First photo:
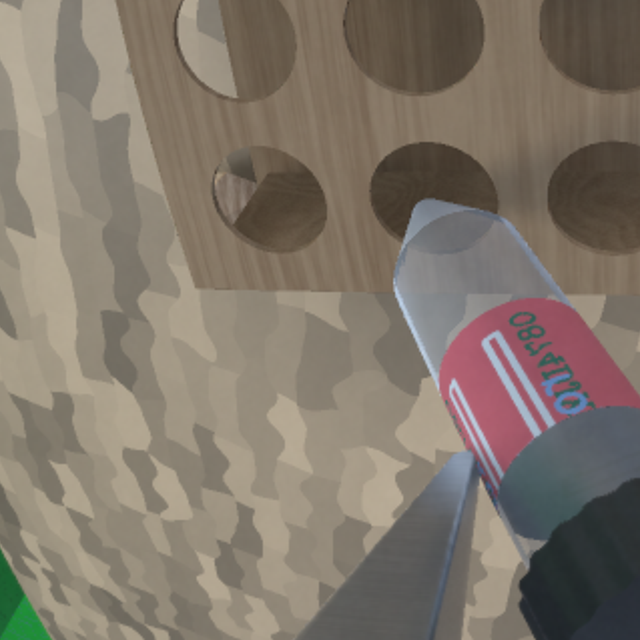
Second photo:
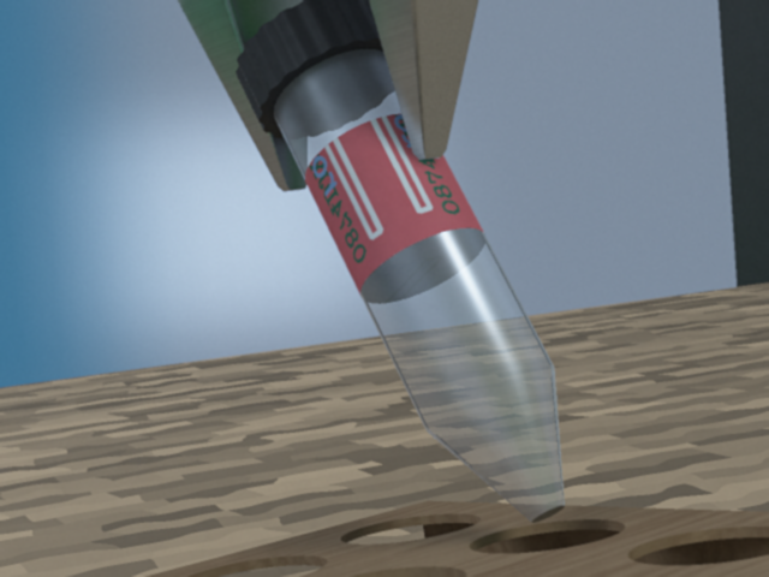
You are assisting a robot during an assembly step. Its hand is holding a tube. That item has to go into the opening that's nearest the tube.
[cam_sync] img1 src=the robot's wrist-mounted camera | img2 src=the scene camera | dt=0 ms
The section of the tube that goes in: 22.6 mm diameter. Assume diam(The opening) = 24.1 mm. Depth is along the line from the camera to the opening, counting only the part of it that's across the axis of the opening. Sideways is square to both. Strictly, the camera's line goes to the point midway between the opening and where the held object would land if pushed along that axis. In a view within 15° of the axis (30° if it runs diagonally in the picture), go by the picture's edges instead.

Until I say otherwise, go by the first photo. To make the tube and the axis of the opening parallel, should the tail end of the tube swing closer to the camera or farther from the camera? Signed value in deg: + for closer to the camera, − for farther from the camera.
-12

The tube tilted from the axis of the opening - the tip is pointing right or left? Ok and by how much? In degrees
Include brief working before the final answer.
Tip at (427, 212)
50 mm back along its center line: (529, 387)
If it were straight, that would be at (358, 411)
The difference has a component of 153.7 px right
At about 7.42 px/mm, that's 153.7 / 7.42 = 20.7 mm
Its tail end leans asin(20.7 / 50) = 24° that way, so its tip points left
Answer: 24° left

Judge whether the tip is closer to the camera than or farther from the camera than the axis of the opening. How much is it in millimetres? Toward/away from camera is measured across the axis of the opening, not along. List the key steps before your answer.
The first photo: tip at (427, 212), opening at (433, 200)
The second photo: tip at (548, 514), opening at (546, 535)
Let g be the gap along the axis, d the offset away from the first photo's camera, and s the offset to the right in the first photo
s ≈ -0.2 mm
In the first photo it looks 2.4 mm out along the axis: 0.55 g + 0.83 d = 2.4
In the second photo it looks 3.2 mm out along the axis: 0.98 g + 0.06 d + 0.17 s = 3.2
Solving: g = 3.3 mm, d = 0.7 mm
Answer: 0.7 mm farther

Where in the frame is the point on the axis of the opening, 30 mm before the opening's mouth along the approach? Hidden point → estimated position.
(396, 301)

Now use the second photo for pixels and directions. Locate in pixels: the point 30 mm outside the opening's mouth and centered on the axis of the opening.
(518, 342)

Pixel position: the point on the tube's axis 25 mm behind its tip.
(477, 373)

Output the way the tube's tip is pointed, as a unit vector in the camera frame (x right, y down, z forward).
[0.41, 0.84, -0.34]

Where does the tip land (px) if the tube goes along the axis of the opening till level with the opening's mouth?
(551, 535)

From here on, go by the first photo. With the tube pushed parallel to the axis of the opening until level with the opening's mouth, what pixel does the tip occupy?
(430, 202)
